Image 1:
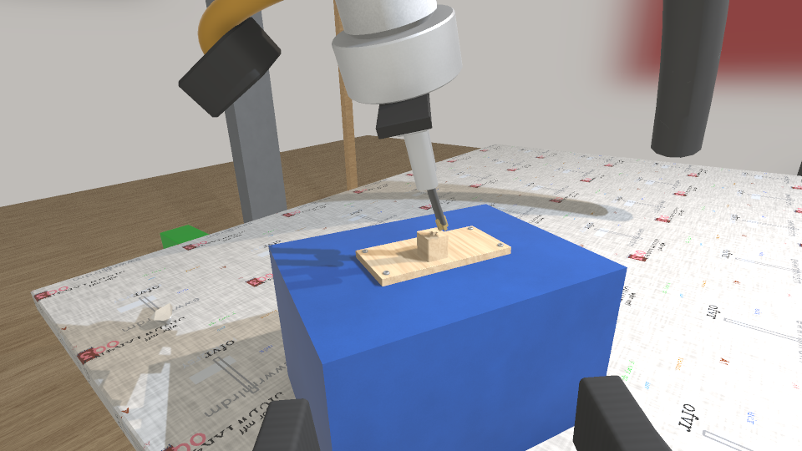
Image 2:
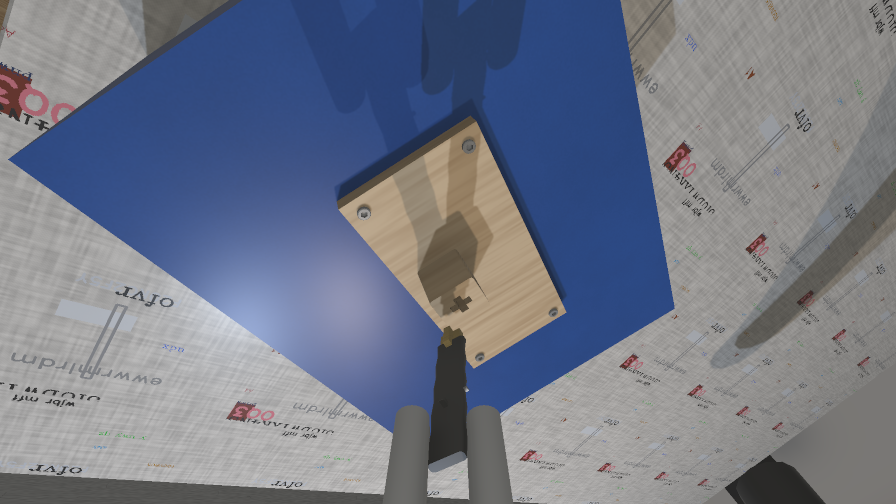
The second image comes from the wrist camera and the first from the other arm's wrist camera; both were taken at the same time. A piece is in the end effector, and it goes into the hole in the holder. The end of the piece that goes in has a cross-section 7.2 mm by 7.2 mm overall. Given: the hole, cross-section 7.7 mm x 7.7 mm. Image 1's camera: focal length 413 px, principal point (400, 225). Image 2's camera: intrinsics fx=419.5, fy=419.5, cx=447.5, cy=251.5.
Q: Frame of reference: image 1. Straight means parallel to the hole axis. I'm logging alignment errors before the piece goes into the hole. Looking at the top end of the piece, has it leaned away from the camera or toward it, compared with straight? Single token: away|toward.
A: toward
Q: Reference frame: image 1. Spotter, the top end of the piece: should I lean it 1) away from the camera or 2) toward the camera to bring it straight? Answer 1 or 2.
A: 1
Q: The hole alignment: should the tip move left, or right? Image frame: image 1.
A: Left
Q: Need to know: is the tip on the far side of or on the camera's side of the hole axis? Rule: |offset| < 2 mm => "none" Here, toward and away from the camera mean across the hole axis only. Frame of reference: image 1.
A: Camera's side
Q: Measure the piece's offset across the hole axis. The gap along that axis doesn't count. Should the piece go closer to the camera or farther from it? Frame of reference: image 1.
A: Farther
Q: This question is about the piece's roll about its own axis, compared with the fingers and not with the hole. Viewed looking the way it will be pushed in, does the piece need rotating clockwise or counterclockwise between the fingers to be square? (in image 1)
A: clockwise
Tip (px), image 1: (443, 228)
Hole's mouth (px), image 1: (432, 233)
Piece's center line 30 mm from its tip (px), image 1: (432, 193)
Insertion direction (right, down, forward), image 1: [0.02, 0.93, 0.36]
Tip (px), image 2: (451, 334)
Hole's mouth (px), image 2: (461, 304)
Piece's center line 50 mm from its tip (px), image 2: (447, 453)
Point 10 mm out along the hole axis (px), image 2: (471, 324)
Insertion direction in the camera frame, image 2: [-0.30, -0.55, 0.78]
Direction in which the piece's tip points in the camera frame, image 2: [0.03, -0.35, 0.94]
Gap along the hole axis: 6 mm
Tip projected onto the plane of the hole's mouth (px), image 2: (446, 322)
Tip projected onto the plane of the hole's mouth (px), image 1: (443, 236)
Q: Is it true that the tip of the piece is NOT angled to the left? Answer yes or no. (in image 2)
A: yes
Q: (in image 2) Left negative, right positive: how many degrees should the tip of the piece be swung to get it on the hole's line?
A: -13°
